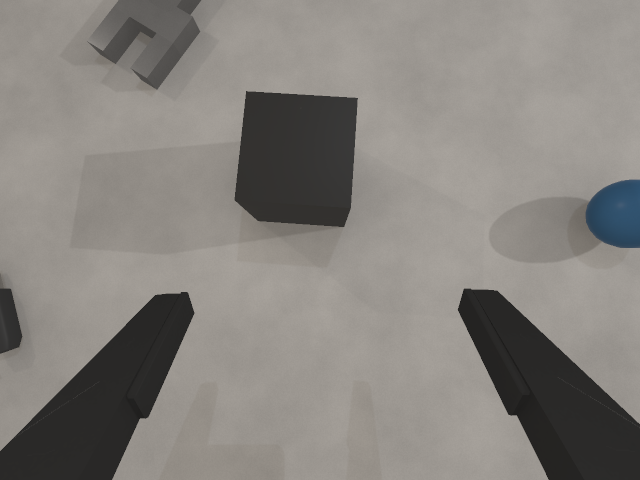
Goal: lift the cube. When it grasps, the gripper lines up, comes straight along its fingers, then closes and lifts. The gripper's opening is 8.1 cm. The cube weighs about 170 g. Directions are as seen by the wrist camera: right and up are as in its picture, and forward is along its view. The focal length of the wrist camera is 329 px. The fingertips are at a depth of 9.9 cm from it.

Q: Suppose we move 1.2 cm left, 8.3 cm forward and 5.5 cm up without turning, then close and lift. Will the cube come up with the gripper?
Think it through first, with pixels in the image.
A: Open fingertips: (228, 176) and (373, 173)
Their height above the table: 4.0 cm
Way in: clear.
The fingers overlap it by 2.7 cm from their tips.
Width at the pads: 5.9 cm
Once gripped, the pads press on it head-on.
Weight: about 170 g
Center of mass: (301, 167)
The pads can hold that.
Answer: Yes
